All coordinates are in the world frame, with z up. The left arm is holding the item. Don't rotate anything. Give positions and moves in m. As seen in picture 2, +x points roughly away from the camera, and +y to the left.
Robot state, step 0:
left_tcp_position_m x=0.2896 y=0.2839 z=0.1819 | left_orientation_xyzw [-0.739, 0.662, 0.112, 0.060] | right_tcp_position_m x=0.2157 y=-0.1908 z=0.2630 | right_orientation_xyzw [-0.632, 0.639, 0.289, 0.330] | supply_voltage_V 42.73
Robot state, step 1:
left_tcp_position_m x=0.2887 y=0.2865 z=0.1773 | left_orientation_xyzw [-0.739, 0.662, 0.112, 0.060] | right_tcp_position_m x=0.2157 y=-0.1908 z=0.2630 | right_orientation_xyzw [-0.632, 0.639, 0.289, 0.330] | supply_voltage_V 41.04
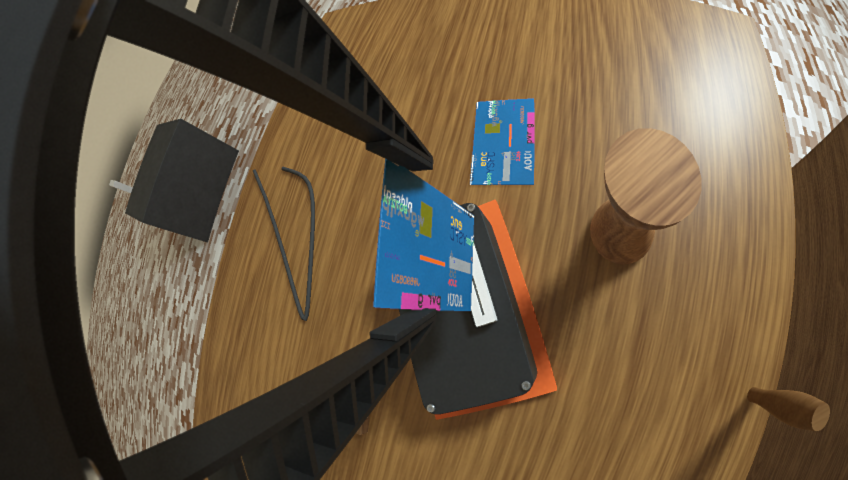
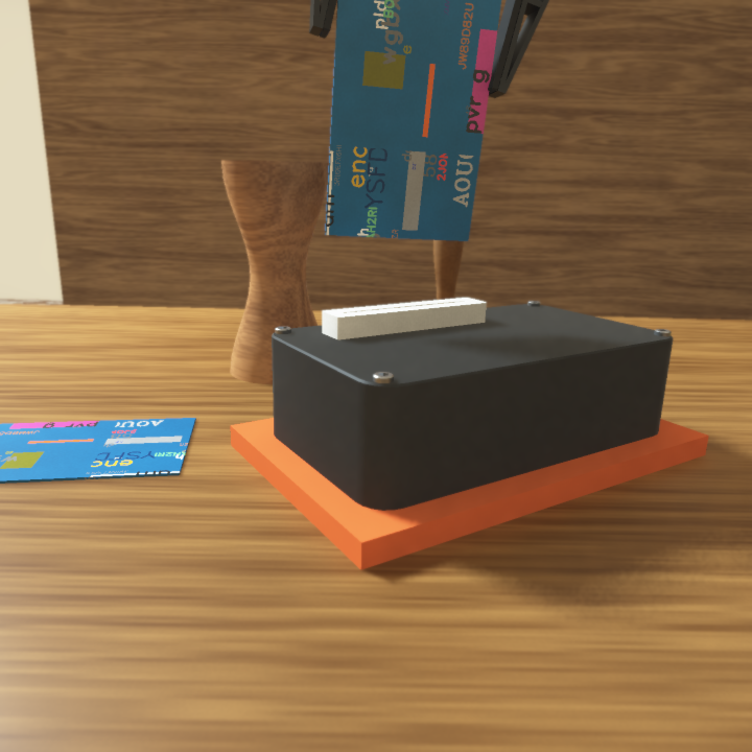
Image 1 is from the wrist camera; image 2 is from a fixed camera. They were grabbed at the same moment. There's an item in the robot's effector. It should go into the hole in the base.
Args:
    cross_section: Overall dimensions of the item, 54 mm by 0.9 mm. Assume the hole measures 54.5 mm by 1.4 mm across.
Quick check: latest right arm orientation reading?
[-0.632, 0.639, 0.289, 0.330]

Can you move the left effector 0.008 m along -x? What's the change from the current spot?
x=-0.0080 y=0.0000 z=0.0000
